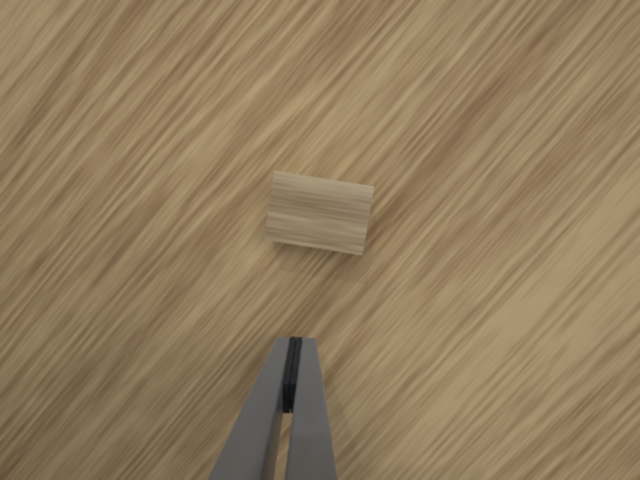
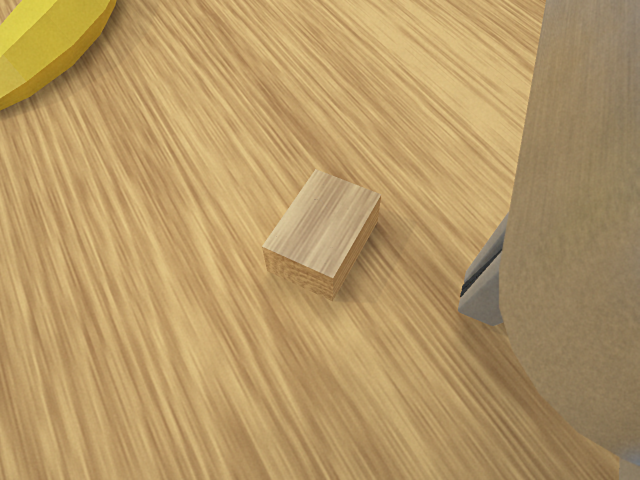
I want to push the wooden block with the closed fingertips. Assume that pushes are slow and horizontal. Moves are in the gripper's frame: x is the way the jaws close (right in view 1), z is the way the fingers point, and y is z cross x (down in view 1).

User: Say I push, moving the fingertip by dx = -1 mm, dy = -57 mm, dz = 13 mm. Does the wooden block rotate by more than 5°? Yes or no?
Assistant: Yes

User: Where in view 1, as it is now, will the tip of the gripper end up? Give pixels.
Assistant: (295, 209)

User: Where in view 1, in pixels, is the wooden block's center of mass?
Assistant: (318, 213)
